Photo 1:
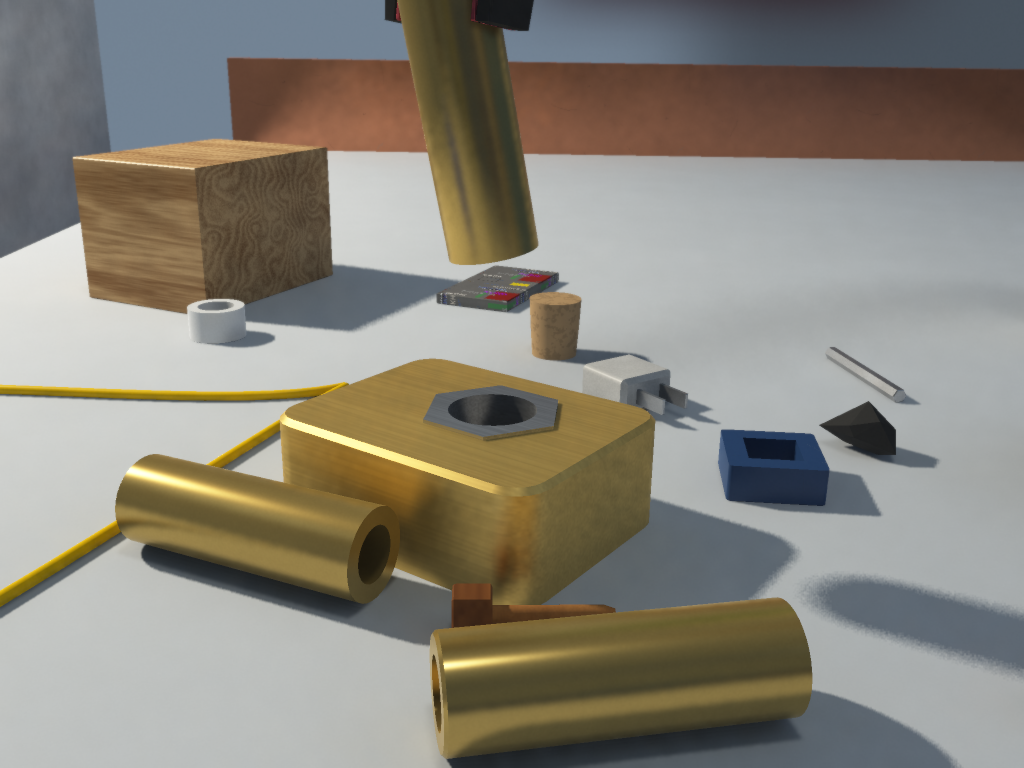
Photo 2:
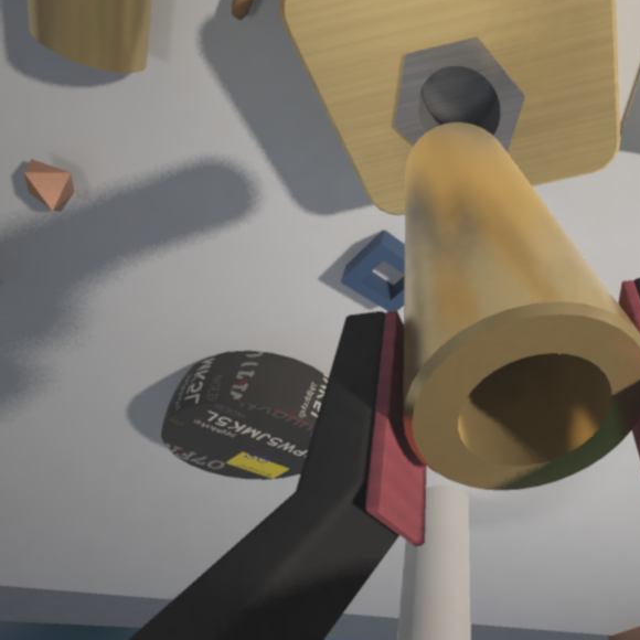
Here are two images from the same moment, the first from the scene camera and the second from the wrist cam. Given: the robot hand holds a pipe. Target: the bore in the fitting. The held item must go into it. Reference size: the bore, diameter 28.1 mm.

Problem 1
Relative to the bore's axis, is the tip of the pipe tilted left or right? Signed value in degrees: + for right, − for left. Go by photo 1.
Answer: 10.7

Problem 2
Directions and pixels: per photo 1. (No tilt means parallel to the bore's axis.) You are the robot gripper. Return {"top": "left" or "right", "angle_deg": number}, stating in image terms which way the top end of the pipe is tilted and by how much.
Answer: {"top": "left", "angle_deg": 10.7}

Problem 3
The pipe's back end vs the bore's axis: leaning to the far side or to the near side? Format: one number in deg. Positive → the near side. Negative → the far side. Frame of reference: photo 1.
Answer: 0.9

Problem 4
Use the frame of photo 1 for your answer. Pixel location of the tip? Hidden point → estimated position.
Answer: [493, 251]

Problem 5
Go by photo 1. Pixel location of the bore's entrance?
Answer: [492, 409]

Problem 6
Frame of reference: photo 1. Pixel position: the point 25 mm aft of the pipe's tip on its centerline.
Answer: [478, 168]

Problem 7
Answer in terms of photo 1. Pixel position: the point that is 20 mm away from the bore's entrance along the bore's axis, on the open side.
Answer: [493, 348]

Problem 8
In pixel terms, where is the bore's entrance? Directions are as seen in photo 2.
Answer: [459, 111]

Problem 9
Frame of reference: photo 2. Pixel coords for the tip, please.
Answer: [460, 179]

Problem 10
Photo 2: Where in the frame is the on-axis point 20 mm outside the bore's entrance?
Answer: [459, 133]

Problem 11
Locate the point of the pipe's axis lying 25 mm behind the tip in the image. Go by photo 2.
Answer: [472, 215]

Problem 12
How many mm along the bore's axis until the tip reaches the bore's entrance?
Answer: 50.2 mm

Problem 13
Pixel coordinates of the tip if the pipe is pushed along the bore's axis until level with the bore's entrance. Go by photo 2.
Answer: [460, 112]

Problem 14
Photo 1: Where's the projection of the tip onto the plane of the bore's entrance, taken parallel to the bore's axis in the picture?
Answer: [492, 409]
